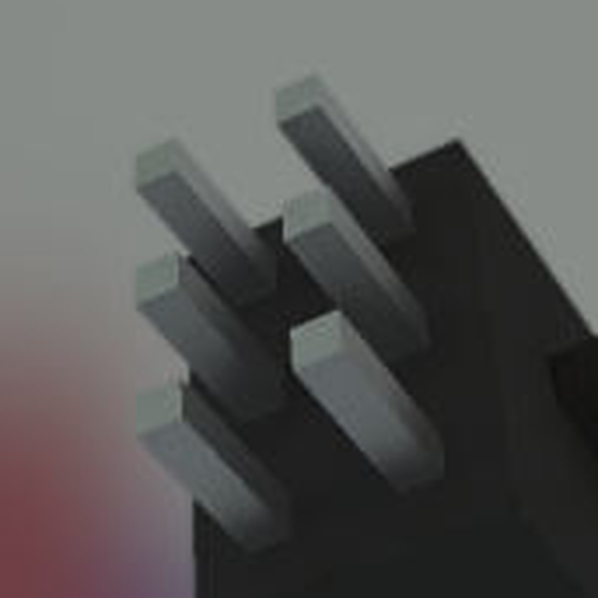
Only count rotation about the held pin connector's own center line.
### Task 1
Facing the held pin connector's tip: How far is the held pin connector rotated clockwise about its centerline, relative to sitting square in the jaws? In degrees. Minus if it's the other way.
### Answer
4
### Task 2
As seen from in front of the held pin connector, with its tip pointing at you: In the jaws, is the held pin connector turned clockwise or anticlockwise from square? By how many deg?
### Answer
4° clockwise
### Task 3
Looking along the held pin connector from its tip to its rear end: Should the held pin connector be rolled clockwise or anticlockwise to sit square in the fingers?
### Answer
anticlockwise
